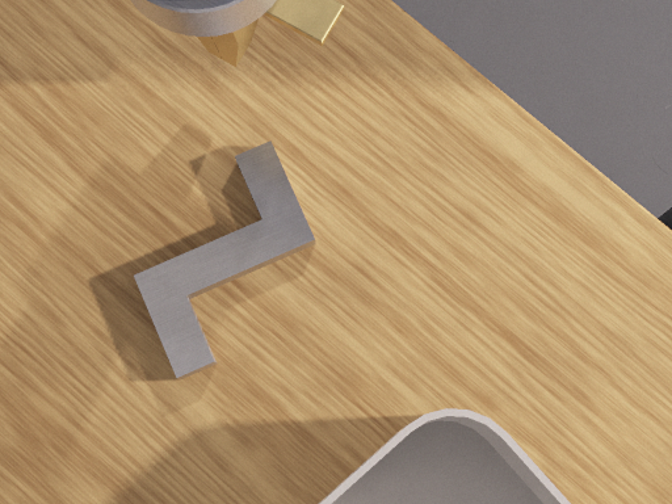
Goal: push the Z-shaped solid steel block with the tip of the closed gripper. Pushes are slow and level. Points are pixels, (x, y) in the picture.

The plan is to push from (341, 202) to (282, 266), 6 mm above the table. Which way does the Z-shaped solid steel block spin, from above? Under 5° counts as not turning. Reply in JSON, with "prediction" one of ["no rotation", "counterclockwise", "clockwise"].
{"prediction": "clockwise"}
